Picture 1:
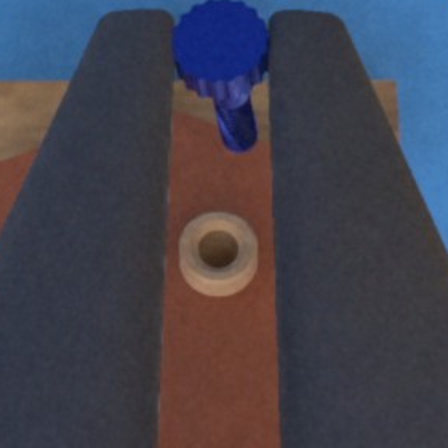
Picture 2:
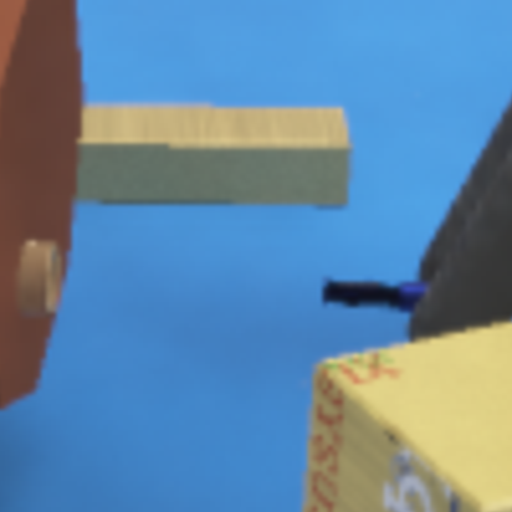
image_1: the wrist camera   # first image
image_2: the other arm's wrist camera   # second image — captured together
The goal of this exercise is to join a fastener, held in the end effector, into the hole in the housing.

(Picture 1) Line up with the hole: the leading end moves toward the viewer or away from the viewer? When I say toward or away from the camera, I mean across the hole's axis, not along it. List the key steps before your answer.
Picture 1: leading end at [239, 137], hole at [218, 245]
Picture 2: leading end at [323, 291], hole at [53, 280]
Let g be the gap along the axis, d the offset away from picture 1's camera, and s the offset to the right in picture 1
s ≈ 2.8 mm
In picture 1 it looks 11.1 mm out along the axis: 0.41 g + 0.91 d - 0.01 s = 11.1
In picture 2 it looks 34.6 mm out along the axis: 0.98 g + 0.08 d - 0.16 s = 34.6
Solving: g = 36.1 mm, d = -4.0 mm
So: Away
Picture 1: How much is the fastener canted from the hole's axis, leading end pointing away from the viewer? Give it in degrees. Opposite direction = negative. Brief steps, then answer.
If it were straight, the fastener would be seen about 27° from end-on
It's seen about 28° from end-on
Its rear end leans 28 - 27 = 1° away from the viewer, so its leading end points toward the viewer
So: -1
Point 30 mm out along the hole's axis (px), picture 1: [213, 131]
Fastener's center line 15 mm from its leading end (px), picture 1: [225, 66]
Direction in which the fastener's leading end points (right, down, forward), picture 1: [0.11, 0.60, 0.79]
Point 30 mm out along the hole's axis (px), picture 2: [278, 302]
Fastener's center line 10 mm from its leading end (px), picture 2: [402, 296]
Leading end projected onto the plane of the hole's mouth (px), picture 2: [49, 264]
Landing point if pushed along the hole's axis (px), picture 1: [241, 274]
